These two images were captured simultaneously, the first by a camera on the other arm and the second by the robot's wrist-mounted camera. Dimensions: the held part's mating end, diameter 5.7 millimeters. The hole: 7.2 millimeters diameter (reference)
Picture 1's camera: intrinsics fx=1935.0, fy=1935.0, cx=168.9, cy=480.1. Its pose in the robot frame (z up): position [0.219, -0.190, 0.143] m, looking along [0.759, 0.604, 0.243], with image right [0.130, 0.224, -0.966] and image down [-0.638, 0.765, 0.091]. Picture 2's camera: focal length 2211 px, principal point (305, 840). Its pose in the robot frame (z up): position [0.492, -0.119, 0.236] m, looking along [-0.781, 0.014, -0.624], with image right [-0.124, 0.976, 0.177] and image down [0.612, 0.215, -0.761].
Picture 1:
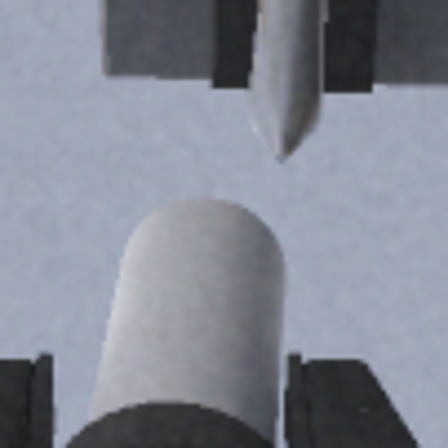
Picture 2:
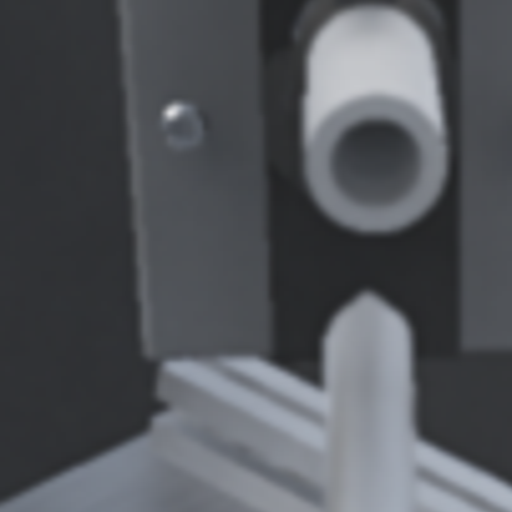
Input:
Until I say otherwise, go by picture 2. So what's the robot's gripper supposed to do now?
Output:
Move the held part 1.2 mm to the right and 4.6 mm nearer to the camera. Then push it straight in.
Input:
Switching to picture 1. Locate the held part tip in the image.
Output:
(281, 158)
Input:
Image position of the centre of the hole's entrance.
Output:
(203, 272)
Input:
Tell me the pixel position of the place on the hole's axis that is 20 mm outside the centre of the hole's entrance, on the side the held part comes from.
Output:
(220, 149)
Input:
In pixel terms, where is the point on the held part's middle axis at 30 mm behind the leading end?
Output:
(291, 12)
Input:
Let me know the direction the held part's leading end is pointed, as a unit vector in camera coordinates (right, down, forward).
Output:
[-0.08, 0.55, -0.83]
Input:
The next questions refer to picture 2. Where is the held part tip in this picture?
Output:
(367, 298)
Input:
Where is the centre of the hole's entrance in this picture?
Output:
(376, 163)
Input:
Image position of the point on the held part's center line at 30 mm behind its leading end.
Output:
(370, 476)
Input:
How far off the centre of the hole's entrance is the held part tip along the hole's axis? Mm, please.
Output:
16.6 mm
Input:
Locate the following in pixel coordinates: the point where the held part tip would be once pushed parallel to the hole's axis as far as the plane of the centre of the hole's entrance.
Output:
(364, 222)
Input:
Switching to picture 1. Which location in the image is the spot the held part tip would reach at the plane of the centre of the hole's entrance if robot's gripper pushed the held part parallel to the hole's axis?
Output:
(274, 261)
